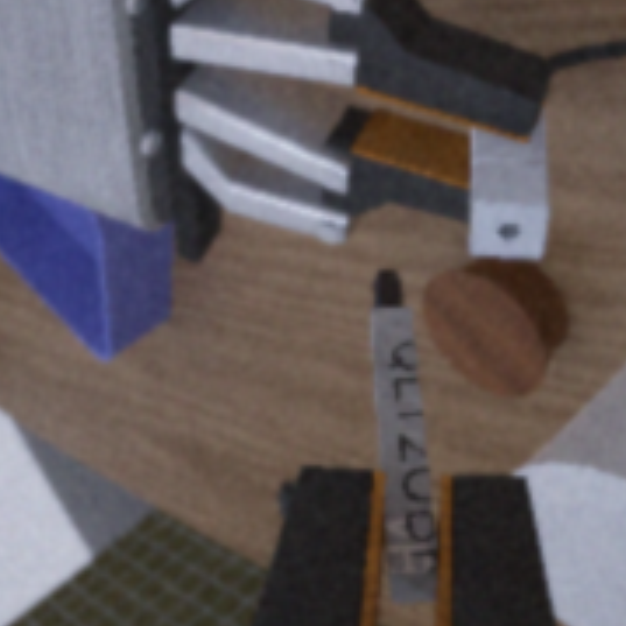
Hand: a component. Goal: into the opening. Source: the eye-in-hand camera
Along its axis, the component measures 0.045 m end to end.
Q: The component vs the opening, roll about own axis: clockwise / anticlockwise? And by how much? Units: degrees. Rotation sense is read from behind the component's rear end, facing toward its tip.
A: Hard to tell from this view: probably between 5 deg clockwise and 43 deg anticlockwise. A closer look or another angle would help.
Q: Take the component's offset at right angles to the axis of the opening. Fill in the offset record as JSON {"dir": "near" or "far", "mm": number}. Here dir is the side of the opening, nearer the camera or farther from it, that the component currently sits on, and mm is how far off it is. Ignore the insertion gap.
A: {"dir": "near", "mm": 15.8}
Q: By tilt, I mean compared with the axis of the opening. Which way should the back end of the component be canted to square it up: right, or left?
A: It should be canted left.
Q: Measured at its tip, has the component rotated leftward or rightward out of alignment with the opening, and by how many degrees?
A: Leftward, 8°
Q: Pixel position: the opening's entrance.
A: (509, 232)
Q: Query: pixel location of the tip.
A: (387, 277)
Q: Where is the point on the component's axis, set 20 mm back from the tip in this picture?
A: (397, 400)
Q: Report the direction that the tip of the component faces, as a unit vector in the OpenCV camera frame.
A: [-0.08, -0.65, 0.75]
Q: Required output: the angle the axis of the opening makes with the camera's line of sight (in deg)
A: 46
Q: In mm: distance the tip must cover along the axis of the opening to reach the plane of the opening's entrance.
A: 24.5 mm
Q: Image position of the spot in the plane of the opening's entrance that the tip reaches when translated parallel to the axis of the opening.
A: (399, 155)
